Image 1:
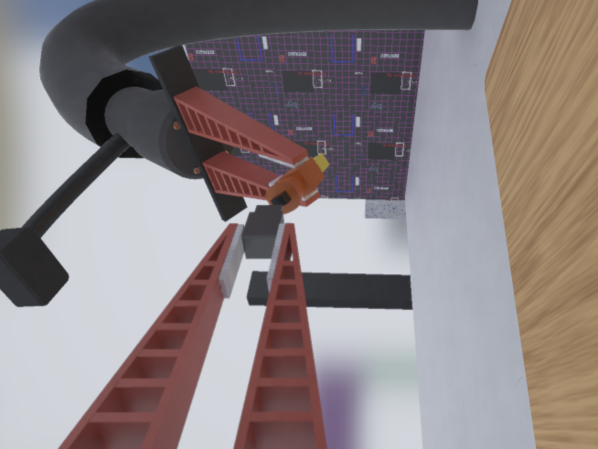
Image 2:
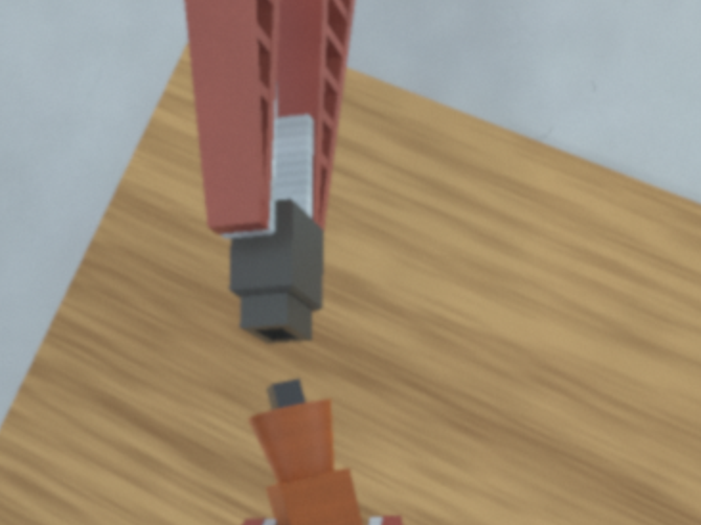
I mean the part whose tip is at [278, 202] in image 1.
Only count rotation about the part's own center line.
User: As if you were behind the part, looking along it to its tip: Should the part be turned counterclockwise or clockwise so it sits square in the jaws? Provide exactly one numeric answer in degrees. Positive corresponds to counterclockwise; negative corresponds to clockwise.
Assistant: 25.2
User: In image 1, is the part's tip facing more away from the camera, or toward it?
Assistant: toward
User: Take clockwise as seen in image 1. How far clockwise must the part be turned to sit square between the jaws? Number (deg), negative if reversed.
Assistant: 25.2
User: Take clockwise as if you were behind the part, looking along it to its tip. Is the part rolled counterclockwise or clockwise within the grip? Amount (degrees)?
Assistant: 25.2° clockwise
